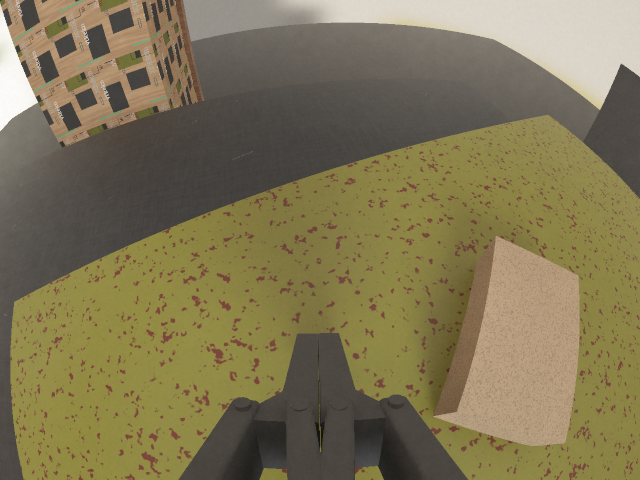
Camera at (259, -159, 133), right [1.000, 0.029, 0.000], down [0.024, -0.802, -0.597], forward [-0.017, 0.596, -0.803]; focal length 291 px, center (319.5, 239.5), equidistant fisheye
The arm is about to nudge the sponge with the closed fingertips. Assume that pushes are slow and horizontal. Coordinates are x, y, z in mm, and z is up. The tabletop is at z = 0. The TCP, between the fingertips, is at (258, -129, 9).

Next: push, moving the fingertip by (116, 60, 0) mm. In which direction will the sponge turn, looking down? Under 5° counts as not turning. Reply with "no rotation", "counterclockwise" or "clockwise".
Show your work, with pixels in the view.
The push goes from (318, 354) to (510, 245).
In the view, it goes mostly right.
The center of mass is at (521, 341). Projected to the push's height, it's at (517, 343).
The push's line passes above the center of mass.
Pushing right, above the center of mass, turns it clockwise.
Answer: clockwise

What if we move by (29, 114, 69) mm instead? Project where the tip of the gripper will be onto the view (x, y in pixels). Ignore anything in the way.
(382, 76)

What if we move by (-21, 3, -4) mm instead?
(270, 347)

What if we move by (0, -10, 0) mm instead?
(317, 376)

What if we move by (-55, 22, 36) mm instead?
(177, 262)

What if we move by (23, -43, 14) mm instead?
(379, 457)
